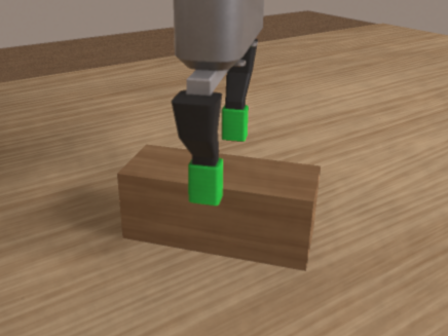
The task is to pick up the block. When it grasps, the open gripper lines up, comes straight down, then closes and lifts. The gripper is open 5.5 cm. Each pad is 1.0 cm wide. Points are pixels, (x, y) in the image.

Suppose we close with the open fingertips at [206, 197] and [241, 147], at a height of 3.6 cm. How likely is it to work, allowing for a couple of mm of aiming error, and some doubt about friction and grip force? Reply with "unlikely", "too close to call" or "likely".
too close to call
